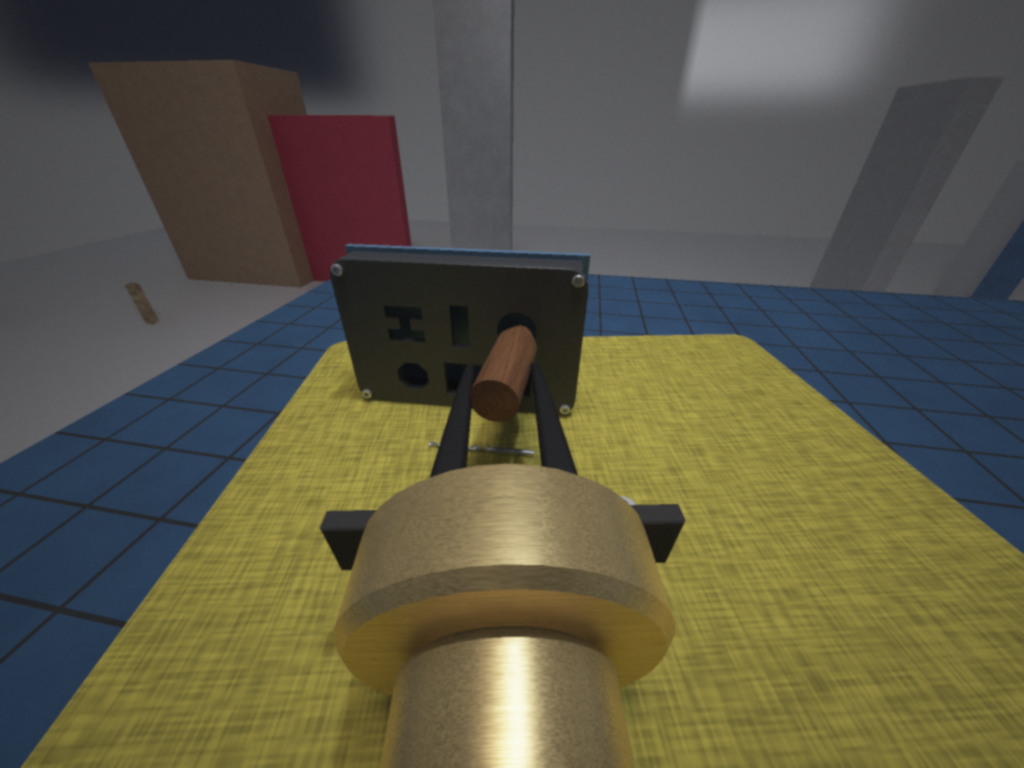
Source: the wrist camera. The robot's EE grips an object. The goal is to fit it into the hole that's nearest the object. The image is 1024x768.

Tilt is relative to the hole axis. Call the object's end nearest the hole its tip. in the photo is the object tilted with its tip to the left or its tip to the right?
right
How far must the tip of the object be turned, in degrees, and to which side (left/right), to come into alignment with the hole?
4.4 degrees, left
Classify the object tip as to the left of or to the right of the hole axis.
Right
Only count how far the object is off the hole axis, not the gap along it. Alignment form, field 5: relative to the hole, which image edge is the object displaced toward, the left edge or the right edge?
Right edge
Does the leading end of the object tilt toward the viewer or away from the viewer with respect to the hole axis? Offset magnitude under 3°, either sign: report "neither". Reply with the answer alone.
neither
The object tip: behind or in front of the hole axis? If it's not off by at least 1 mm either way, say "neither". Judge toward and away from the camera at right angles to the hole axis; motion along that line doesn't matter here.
Behind
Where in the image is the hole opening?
[516, 331]
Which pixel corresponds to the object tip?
[520, 336]
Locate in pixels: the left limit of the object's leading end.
[509, 333]
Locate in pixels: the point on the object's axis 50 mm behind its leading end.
[499, 388]
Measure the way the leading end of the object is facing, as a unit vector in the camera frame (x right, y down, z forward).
[0.20, -0.54, 0.82]
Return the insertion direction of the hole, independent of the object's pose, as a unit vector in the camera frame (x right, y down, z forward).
[0.12, -0.54, 0.83]
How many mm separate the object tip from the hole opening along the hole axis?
0.6 mm
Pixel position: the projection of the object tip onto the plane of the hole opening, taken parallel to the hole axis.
[520, 335]
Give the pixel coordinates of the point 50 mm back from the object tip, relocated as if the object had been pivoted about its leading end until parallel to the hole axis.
[508, 388]
